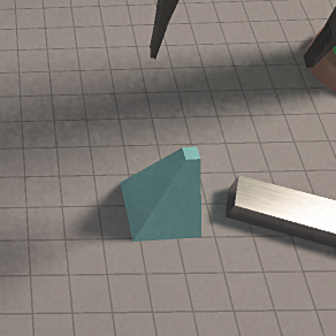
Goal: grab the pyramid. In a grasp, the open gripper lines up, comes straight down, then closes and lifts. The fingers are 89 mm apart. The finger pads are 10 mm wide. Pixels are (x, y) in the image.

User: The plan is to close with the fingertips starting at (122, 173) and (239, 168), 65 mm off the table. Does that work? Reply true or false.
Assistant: true
